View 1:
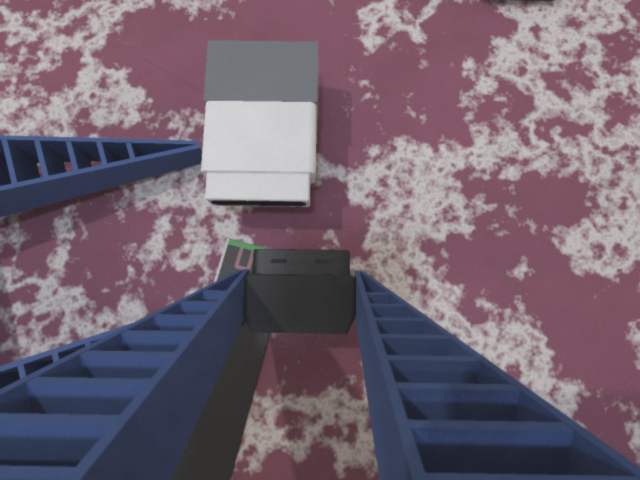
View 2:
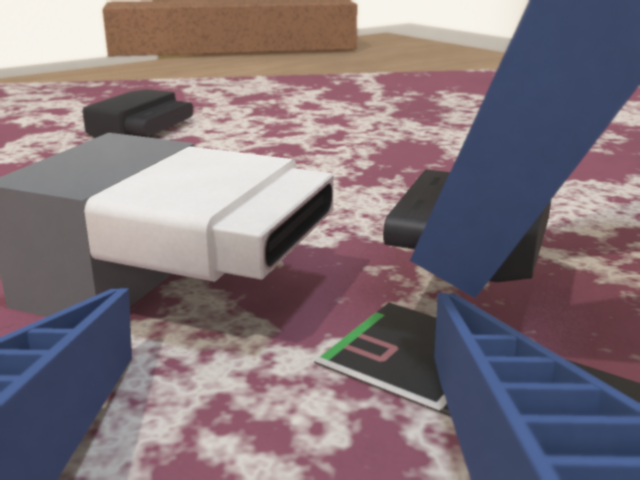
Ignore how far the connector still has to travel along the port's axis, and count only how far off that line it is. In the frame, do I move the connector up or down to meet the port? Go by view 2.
down
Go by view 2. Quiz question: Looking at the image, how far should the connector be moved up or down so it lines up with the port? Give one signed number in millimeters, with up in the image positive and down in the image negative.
-6.8 mm
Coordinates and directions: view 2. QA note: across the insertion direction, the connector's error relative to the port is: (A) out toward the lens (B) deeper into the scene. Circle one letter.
B
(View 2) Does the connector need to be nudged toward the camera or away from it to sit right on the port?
Toward it
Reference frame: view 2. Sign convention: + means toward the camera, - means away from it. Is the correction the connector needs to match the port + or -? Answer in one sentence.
The correction is +.
